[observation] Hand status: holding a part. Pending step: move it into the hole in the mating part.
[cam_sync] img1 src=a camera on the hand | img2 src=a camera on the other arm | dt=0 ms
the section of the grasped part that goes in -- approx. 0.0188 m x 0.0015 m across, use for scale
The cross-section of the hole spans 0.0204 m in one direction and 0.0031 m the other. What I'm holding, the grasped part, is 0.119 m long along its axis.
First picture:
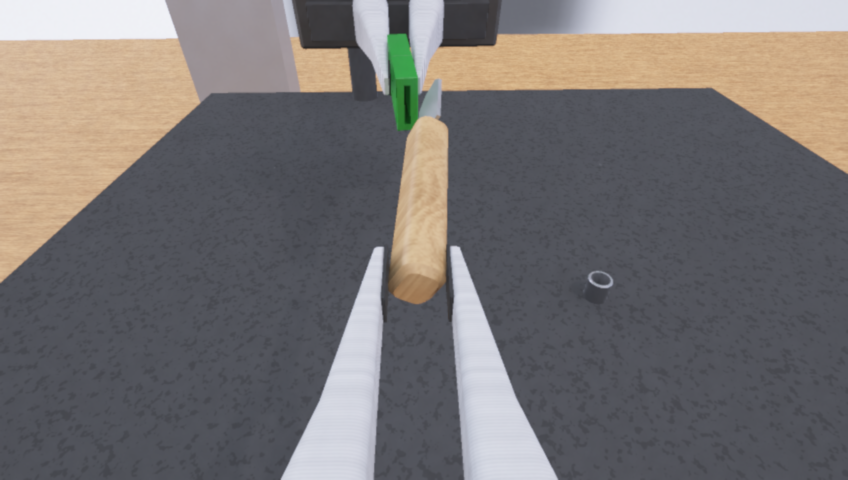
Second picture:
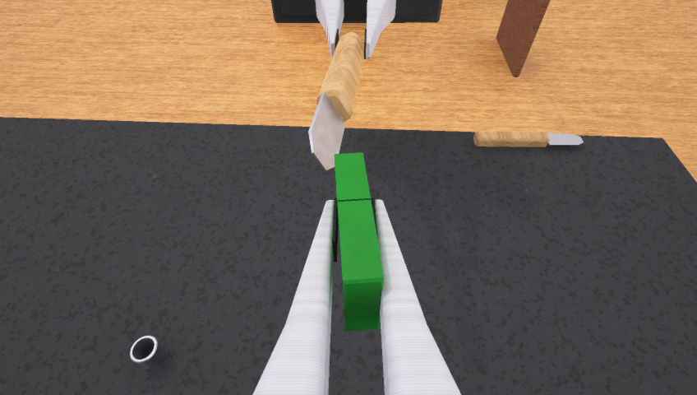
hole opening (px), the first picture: (407, 105)
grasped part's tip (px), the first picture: (430, 88)
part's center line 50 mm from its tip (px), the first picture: (426, 148)
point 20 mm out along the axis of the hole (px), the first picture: (412, 127)
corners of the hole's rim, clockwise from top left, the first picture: (403, 85), (410, 85), (410, 123), (404, 124)
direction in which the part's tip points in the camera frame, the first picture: [0.05, -0.72, 0.69]
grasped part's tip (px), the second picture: (319, 161)
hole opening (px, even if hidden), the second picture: (349, 181)
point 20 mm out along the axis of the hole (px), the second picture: (345, 151)
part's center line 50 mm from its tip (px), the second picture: (337, 98)
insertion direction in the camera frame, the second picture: [0.07, 0.69, -0.72]
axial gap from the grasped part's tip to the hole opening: 1.8 mm
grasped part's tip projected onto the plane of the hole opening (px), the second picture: (319, 164)
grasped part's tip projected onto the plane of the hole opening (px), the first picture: (430, 86)
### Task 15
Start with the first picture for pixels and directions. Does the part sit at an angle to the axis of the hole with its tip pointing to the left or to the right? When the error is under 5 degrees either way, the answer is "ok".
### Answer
right
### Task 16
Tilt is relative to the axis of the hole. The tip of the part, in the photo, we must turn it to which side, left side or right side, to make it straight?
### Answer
left
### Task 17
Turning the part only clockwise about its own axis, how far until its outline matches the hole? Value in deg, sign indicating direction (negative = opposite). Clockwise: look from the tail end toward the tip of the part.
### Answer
-27
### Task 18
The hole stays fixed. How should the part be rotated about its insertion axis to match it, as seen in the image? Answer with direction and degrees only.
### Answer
counterclockwise 27 degrees
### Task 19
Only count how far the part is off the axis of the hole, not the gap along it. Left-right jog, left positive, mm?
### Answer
13.0 mm
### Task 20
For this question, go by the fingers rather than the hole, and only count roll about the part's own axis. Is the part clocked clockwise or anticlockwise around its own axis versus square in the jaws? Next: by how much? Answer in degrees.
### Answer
clockwise, 28 degrees
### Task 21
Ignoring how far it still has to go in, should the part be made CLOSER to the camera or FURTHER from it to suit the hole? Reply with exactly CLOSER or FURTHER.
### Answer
FURTHER
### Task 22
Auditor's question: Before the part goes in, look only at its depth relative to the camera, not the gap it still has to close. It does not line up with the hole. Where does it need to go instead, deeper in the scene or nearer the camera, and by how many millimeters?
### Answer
Deeper in the scene, 6.1 mm
